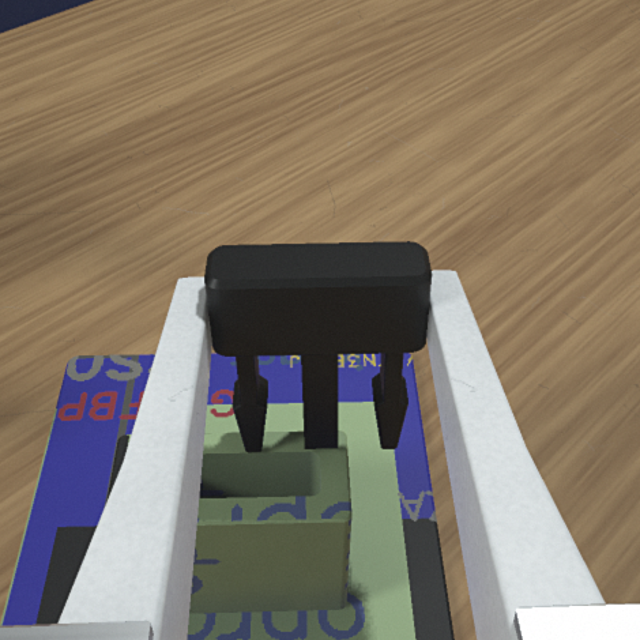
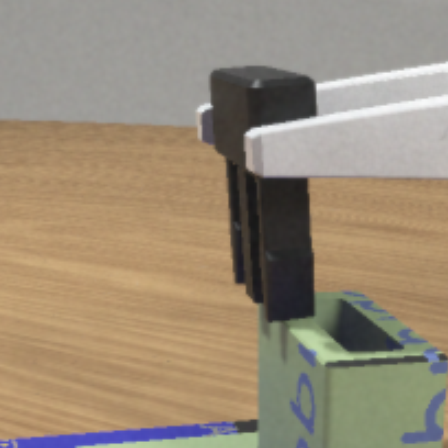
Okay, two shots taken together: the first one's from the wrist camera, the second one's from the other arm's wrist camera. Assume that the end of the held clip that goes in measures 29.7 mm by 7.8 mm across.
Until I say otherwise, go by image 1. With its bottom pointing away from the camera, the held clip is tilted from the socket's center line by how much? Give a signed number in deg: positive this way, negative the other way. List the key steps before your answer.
If it were straight, the held clip would be seen about 38° from end-on
It's seen about 42° from end-on
Its top leans 42 - 38 = 4° away from the camera, so its bottom points toward the camera
So: -4
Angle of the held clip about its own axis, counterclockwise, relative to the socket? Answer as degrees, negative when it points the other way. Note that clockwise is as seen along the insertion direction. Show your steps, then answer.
Across its bottom, its midline runs from x=246, y=435 to x=395, y=432
Matched to the socket, that would run from x=246, y=436 to x=395, y=431
So it's rolled about 1° clockwise
So: -1
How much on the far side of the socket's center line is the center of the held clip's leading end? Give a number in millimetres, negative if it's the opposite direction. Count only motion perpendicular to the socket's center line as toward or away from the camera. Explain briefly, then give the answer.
Image 1: bottom at x=321, y=434, socket at x=230, y=475
Image 2: bottom at x=272, y=297, socket at x=345, y=323
Let g be the gap along the axis, d the offset away from image 1's camera, and s the offset to the right in image 1
s ≈ 16.1 mm
In image 1 it looks 5.0 mm out along the axis: 0.58 g + 0.81 d - 0.08 s = 5.0
In image 2 it looks 3.9 mm out along the axis: 0.96 g - 0.1 d + 0.25 s = 3.9
Solving: g = 0.6 mm, d = 7.3 mm
So: +7.3
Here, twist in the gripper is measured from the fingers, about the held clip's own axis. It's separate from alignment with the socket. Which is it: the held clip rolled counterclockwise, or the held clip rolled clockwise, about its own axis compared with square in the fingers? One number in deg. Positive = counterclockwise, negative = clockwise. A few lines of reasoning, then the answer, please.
Across its bottom, its midline runs from x=246, y=435 to x=395, y=432
Square in the fingers, that would run from x=246, y=436 to x=395, y=431
So it's rolled about 1° clockwise
So: -1
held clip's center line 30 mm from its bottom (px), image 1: x=318, y=303
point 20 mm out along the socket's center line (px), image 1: x=221, y=399
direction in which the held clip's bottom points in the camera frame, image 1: [0.01, 0.77, 0.64]
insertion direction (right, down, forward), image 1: [-0.01, 0.72, 0.69]
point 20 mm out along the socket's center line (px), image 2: x=348, y=198
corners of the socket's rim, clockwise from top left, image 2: x=291, y=300, x=342, y=297, x=408, y=349, x=349, y=353
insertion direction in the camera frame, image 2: [0.00, 0.93, 0.36]
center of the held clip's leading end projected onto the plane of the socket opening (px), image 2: x=272, y=301
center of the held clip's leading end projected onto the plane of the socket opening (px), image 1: x=321, y=436
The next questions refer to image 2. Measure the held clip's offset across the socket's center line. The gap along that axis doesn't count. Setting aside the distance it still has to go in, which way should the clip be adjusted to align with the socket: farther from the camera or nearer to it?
Nearer
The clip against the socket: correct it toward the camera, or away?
toward the camera
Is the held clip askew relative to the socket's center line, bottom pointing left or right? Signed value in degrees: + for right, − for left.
+4
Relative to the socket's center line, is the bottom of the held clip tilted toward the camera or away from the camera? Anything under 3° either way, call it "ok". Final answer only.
ok
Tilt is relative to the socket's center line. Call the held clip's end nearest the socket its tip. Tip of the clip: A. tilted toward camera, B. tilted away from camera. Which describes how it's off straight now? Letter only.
B
